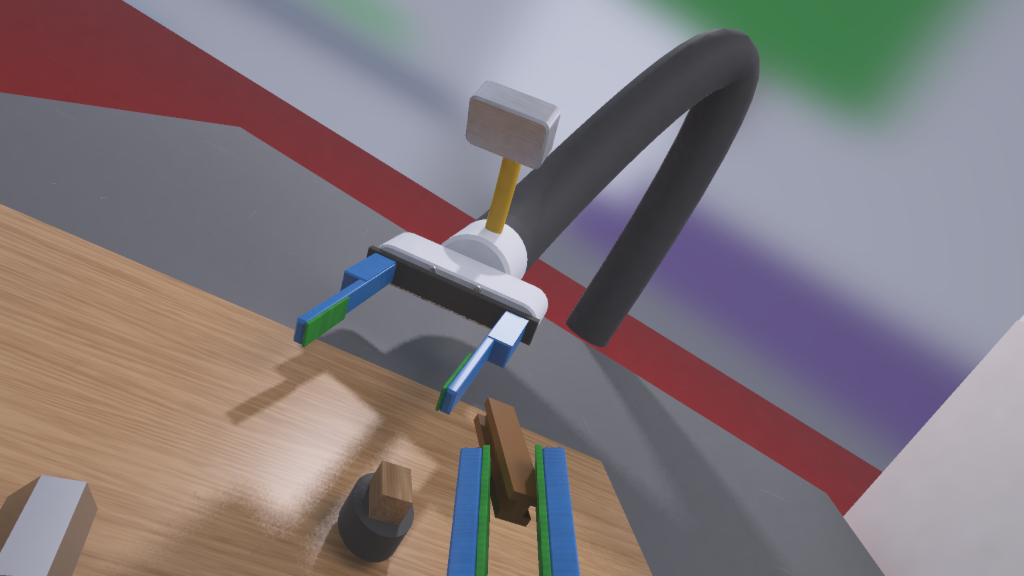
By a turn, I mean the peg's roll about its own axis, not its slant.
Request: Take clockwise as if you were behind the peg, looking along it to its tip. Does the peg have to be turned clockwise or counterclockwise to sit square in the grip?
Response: counterclockwise
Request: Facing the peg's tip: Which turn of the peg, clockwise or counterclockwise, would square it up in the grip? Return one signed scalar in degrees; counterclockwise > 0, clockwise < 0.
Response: -32
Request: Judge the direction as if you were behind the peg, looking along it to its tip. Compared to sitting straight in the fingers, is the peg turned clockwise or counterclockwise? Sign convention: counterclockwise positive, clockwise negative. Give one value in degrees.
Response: -32
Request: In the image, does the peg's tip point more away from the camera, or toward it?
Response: away
